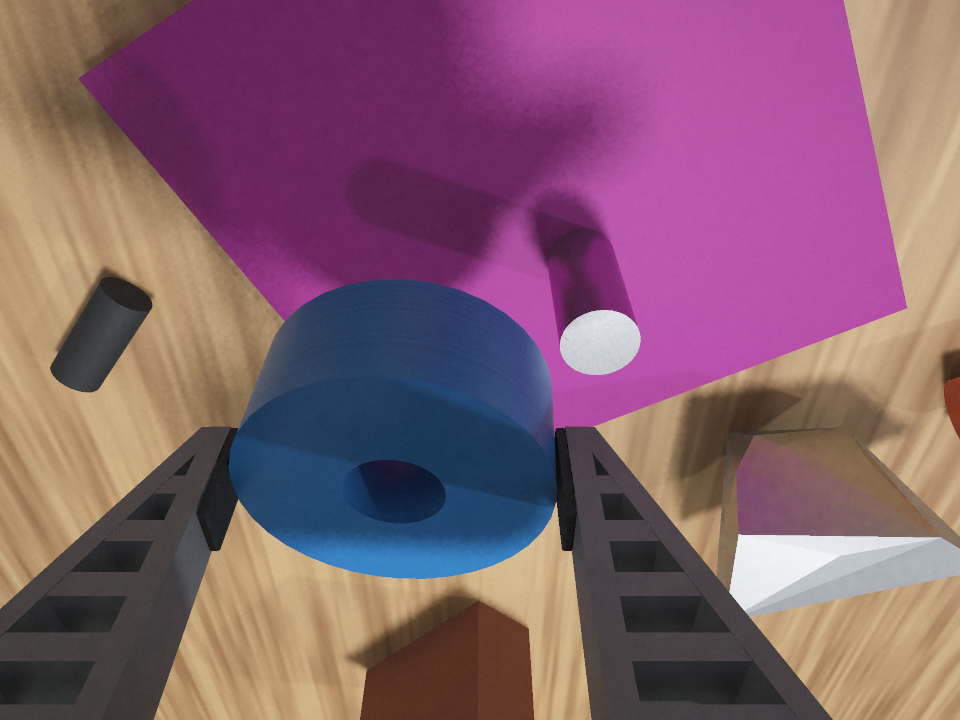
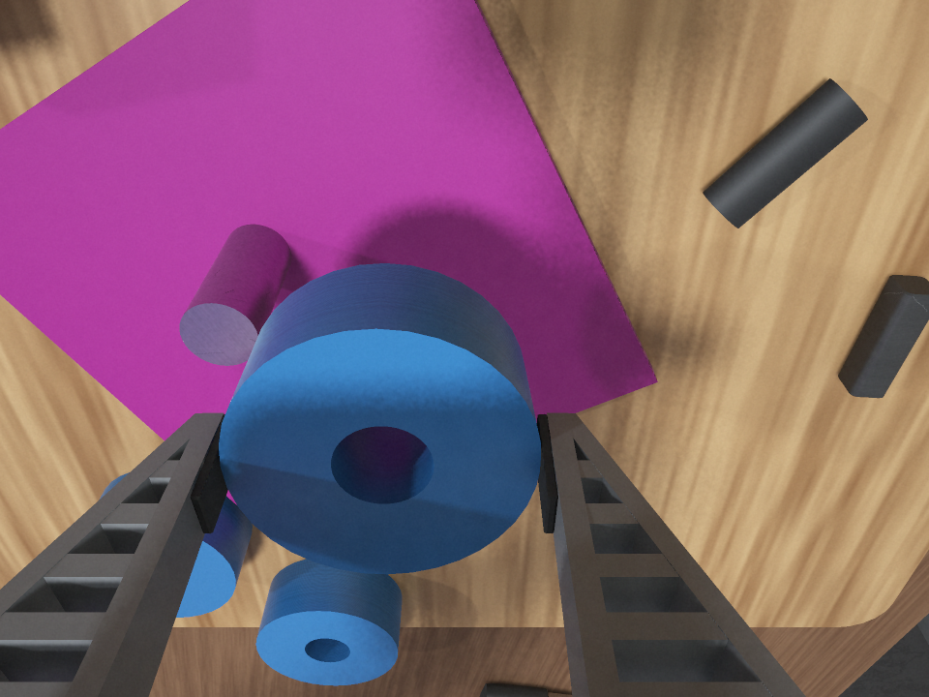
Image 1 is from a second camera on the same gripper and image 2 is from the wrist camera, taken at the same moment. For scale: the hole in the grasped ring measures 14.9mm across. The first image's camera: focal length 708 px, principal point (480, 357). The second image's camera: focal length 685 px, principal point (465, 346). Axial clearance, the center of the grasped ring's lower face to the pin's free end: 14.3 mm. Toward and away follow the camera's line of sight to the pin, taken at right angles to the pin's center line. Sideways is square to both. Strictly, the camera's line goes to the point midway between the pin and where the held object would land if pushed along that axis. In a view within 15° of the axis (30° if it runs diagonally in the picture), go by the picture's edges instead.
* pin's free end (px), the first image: (600, 343)
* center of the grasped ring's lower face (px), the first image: (409, 393)
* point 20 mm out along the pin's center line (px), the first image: (617, 418)
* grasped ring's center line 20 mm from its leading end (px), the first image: (393, 492)
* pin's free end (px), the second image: (219, 335)
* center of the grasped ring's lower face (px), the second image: (390, 386)
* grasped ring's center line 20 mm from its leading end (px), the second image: (382, 466)
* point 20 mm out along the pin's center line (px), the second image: (184, 407)
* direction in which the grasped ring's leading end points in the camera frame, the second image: [-0.04, -0.53, 0.85]
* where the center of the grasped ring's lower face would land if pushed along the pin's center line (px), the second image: (396, 337)
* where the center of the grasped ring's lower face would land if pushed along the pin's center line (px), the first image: (416, 341)

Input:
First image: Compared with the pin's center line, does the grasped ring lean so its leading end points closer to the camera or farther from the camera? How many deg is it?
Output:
closer, 5.2°

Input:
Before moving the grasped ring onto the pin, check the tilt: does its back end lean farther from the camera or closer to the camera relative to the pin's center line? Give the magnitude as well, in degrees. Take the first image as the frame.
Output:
farther, 5.2°

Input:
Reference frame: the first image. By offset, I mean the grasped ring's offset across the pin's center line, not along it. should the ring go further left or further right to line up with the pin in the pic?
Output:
further right

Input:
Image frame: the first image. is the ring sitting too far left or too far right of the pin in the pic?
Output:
too far left

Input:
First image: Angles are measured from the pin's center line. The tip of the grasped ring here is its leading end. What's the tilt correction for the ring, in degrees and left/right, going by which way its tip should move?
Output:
2.6° left

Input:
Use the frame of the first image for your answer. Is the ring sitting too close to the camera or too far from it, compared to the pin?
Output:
Too close

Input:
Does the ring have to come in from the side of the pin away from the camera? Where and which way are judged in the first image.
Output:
No
